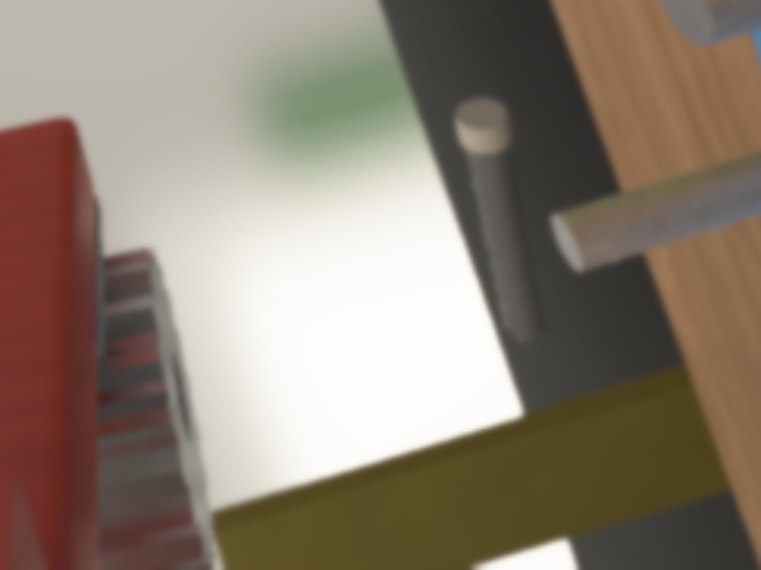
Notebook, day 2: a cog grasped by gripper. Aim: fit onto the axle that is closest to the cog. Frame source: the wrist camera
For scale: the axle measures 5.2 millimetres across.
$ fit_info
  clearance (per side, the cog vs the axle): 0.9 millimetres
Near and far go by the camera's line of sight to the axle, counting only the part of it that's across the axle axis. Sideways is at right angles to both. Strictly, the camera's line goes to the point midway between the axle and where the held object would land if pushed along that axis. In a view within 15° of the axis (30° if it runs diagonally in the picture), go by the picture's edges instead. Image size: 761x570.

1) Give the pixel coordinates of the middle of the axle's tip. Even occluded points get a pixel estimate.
(566, 242)
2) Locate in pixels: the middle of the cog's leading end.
(181, 396)
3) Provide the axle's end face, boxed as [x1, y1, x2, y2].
[551, 214, 582, 271]
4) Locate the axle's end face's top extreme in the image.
(553, 214)
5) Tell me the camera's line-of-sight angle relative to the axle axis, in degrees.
74°
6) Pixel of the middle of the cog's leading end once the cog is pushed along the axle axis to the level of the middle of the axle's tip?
(588, 269)
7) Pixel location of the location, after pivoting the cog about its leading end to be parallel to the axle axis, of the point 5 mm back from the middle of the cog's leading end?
(128, 412)
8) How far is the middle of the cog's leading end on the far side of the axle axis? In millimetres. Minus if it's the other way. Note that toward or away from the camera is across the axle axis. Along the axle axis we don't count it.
-2.9
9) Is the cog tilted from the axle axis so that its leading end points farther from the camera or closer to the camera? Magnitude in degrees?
Closer, 1°
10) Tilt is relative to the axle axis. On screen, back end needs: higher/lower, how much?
Lower, 5°
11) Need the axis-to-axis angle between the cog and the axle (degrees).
5°
